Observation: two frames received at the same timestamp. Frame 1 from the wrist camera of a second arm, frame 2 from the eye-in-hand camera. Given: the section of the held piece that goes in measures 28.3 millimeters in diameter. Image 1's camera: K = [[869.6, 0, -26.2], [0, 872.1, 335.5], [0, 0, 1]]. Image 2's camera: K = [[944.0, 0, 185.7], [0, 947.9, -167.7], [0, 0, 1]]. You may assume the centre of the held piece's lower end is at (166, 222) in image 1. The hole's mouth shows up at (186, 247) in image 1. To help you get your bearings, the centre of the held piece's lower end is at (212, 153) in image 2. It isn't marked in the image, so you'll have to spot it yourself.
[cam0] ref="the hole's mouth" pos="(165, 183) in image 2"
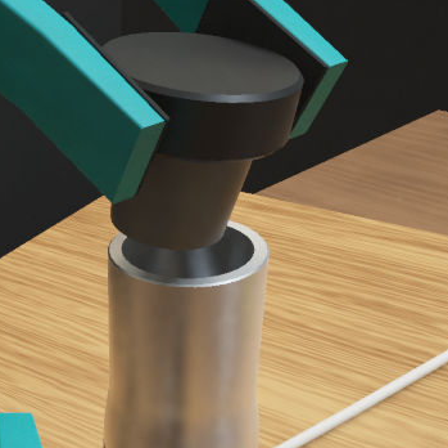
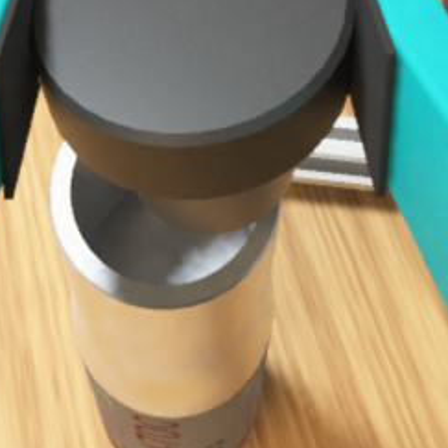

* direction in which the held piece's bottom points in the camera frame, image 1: [-0.05, 0.82, 0.57]
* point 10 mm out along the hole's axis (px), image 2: (163, 154)
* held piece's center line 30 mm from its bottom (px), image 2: (191, 19)
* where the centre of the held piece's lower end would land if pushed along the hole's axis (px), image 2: (211, 178)
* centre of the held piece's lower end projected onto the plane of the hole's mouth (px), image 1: (165, 258)

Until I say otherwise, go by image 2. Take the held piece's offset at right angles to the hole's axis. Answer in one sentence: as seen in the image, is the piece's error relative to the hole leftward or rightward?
Its error is rightward.

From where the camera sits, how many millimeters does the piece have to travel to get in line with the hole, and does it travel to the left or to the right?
7 mm, to the left

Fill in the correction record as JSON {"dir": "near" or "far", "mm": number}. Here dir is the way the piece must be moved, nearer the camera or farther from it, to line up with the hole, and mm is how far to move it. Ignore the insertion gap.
{"dir": "near", "mm": 1}

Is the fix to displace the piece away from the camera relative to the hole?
No

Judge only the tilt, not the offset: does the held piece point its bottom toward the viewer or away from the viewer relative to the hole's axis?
toward

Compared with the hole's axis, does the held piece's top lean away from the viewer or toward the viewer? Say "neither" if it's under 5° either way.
away

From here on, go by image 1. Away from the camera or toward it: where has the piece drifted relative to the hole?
Toward it
